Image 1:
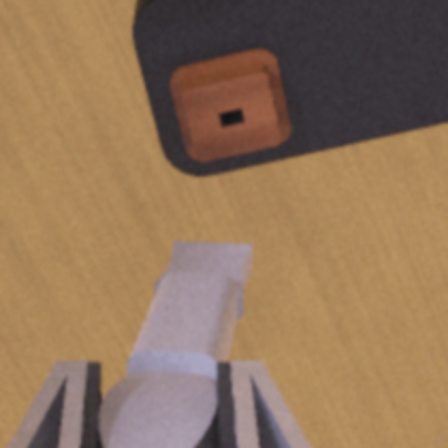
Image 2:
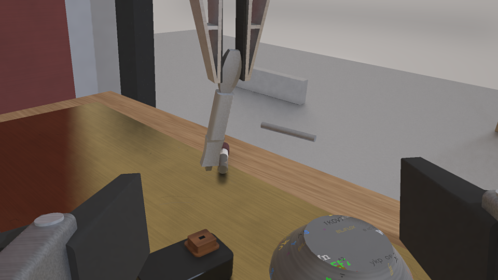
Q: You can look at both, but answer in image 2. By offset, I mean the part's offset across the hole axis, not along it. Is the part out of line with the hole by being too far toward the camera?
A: No

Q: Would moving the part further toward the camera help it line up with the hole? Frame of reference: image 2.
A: Yes

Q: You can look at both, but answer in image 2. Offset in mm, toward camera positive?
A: -2.5 mm

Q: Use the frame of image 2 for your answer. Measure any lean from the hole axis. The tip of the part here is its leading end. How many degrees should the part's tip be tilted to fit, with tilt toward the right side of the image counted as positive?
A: 9°

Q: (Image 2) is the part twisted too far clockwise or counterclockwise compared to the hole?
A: clockwise

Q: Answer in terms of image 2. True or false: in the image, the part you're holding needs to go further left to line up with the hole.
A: True

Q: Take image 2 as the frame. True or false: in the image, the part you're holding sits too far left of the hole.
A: False

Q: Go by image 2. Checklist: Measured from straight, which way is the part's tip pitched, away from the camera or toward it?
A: The tip is pitched 8° away from the camera.

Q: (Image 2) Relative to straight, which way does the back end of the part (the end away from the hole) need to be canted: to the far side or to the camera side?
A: Far side

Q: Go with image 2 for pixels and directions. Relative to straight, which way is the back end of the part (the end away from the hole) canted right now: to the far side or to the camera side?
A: Camera side
